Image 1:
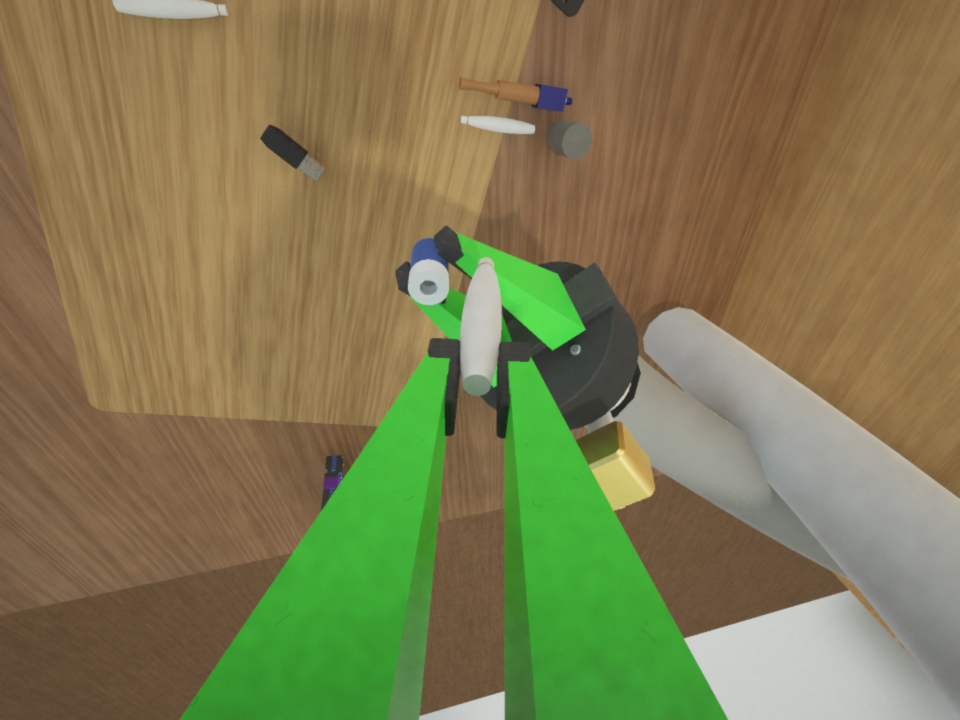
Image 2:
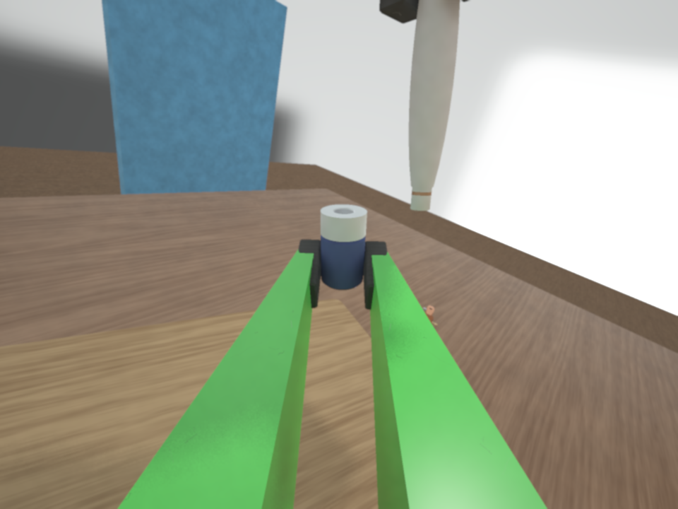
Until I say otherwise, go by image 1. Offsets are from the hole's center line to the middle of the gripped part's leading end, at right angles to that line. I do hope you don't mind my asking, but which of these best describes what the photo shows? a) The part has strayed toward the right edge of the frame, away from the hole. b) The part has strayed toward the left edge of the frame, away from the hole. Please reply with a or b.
a
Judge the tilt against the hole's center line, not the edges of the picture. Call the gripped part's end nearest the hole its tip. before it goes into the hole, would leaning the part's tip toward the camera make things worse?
no
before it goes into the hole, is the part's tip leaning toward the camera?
no
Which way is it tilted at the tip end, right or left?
right
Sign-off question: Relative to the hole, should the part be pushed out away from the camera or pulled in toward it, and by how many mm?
Out away from the camera, 9.8 mm
